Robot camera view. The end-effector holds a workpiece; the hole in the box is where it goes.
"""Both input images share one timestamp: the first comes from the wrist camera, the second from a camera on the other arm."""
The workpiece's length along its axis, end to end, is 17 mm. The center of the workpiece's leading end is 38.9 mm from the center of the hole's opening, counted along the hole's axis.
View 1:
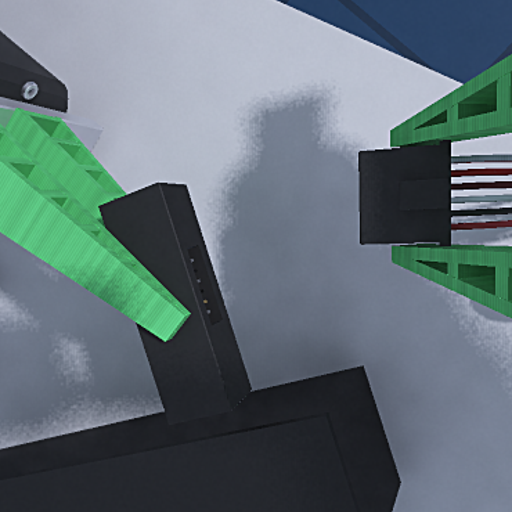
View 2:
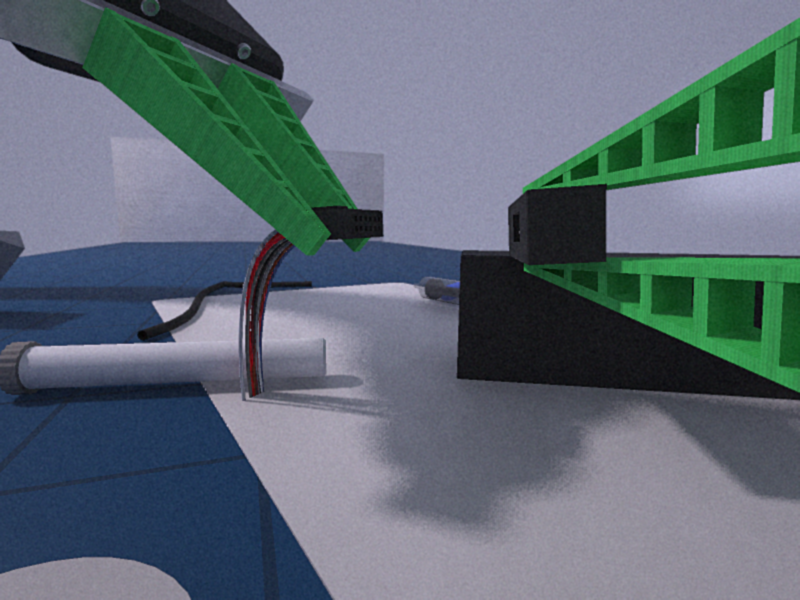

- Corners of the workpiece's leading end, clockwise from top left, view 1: (358, 151), (363, 154), (364, 242), (359, 244)
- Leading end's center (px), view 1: (361, 198)
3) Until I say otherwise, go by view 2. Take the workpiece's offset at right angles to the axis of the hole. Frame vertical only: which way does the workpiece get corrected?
Toward the bottom
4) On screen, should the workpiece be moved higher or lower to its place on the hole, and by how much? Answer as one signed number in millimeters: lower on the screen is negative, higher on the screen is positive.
-3.5 mm
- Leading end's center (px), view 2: (368, 223)
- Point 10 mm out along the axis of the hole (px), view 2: (478, 230)
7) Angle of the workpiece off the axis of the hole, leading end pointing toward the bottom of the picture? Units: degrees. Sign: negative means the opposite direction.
1
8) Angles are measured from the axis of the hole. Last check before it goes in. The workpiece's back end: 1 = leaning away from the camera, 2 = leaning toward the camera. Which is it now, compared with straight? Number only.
1
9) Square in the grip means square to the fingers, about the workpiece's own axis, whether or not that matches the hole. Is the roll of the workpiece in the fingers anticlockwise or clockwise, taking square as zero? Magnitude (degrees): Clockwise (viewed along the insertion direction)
1 degree clockwise
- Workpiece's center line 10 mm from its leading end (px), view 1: (414, 195)
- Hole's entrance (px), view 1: (205, 284)
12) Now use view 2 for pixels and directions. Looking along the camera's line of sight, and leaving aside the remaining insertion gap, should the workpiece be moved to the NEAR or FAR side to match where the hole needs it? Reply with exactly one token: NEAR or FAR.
FAR
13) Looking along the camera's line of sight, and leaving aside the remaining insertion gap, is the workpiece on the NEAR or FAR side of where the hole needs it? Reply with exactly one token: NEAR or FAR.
NEAR
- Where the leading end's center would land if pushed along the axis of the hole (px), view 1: (190, 256)
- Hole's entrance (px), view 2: (516, 227)
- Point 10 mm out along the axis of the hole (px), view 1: (245, 272)
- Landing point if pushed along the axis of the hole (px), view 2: (518, 213)
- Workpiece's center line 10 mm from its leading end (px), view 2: (336, 225)
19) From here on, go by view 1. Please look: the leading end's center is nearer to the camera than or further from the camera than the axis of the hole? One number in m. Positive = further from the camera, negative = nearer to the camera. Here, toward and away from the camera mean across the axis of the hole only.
-0.0032
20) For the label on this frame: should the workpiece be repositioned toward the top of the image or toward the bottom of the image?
Bottom
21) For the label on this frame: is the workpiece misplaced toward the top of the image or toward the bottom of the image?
Top
